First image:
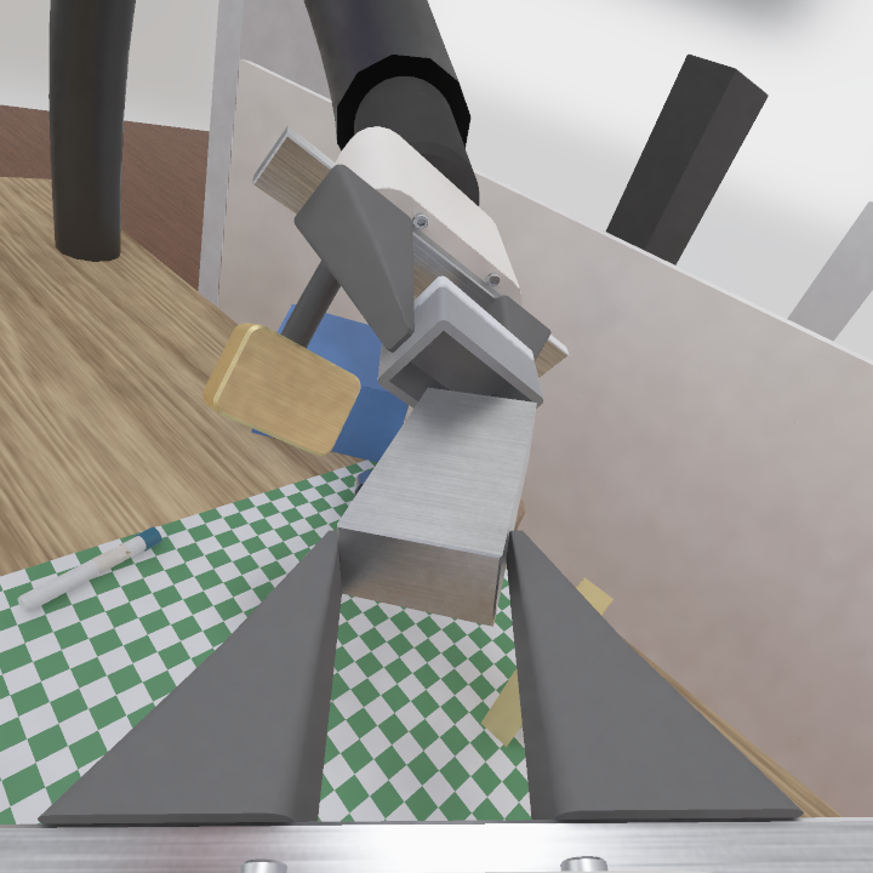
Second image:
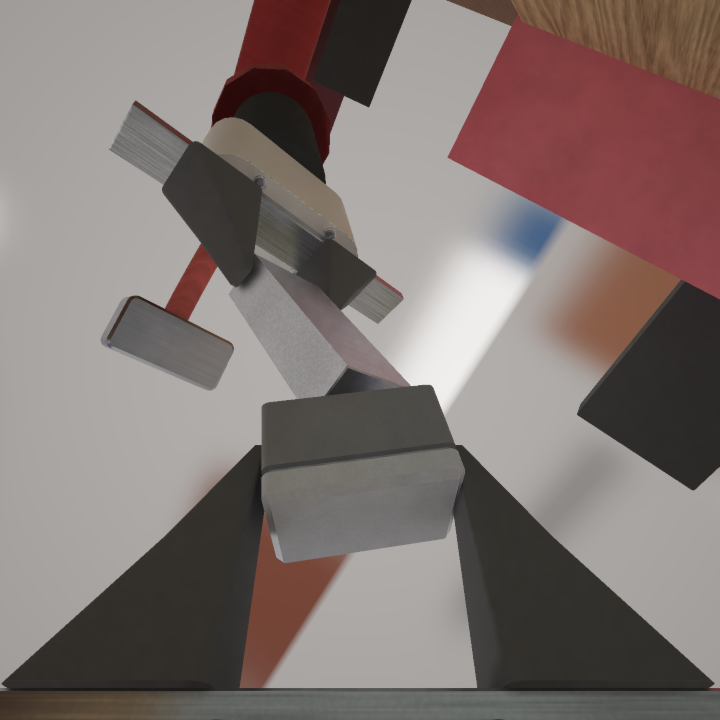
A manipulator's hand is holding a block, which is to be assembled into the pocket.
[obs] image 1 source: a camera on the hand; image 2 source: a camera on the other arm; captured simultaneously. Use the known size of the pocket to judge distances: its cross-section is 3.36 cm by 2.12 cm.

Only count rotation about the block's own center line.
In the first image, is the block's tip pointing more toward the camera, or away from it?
Away

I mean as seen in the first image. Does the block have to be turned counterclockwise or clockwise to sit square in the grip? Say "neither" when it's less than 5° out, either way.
neither

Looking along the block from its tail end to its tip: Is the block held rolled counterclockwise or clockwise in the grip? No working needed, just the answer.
Clockwise
